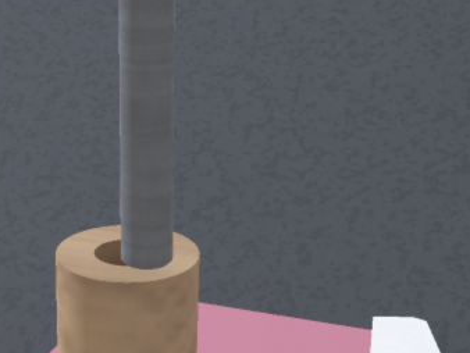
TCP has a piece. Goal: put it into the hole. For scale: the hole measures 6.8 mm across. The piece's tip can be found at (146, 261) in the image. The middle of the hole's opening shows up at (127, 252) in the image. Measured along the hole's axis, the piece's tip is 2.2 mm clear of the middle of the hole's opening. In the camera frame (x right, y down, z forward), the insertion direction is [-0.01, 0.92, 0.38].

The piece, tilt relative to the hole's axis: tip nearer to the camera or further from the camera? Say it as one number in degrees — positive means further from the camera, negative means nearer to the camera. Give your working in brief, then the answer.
Tip at (146, 261)
20 mm back along its center line: (146, 54)
If it were straight, that would be at (148, 57)
The difference has a component of 2.5 px further from the camera
At about 2.95 px/mm, that's 2.5 / 2.95 = 0.8 mm
Its back end leans asin(0.8 / 20) = 2° that way, so its tip points nearer to the camera
Final answer: -2

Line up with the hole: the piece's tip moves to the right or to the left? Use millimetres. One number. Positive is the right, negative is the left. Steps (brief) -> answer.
Tip at (146, 261), hole at (127, 252)
Gap along the axis ≈ 2.2 mm
Pushed straight in, it lands at (146, 282)
Its miss has a component of 19.3 px to the right
Scale that way ≈ 10.18 px/mm
Offset = 19.3 / 10.18 = 1.9 mm
Final answer: -1.9

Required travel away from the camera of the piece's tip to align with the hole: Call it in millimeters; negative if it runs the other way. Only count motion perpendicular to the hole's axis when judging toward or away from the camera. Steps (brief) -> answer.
Tip at (146, 261), hole at (127, 252)
Gap along the axis ≈ 2.2 mm
Pushed straight in, it lands at (146, 282)
Its miss has a component of 30.1 px nearer to the camera
Scale that way ≈ 4.16 px/mm
Offset = 30.1 / 4.16 = 7.2 mm
Final answer: 7.2
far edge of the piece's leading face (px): (146, 252)
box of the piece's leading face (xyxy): [121, 252, 172, 271]
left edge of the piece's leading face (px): (121, 261)
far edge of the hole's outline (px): (127, 239)
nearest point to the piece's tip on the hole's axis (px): (127, 232)
